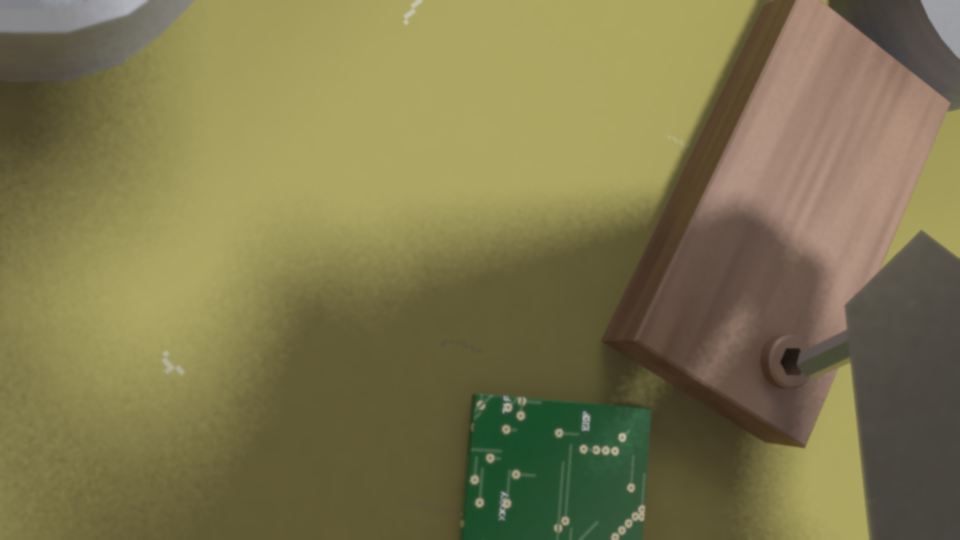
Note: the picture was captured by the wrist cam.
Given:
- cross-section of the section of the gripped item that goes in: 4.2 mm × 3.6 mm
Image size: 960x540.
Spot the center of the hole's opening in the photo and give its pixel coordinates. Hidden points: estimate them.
(793, 361)

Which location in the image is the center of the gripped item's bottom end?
(807, 365)

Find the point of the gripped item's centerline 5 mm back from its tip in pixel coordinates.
(830, 354)

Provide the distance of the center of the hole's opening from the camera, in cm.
16.0 cm

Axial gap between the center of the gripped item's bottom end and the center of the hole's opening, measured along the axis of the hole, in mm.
3.6 mm

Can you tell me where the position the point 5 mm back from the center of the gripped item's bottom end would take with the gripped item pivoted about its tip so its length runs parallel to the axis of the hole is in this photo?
(831, 366)

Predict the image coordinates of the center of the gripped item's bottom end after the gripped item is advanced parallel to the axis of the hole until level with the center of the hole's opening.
(791, 365)

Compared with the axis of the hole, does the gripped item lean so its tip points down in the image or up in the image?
down

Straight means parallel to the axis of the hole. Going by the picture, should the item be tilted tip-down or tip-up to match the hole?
tip-up

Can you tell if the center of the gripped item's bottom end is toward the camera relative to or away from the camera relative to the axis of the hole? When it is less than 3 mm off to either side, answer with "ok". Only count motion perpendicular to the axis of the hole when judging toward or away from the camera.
ok

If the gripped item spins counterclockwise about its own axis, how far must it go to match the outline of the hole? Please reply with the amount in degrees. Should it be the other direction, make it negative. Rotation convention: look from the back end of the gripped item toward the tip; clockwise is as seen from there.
1
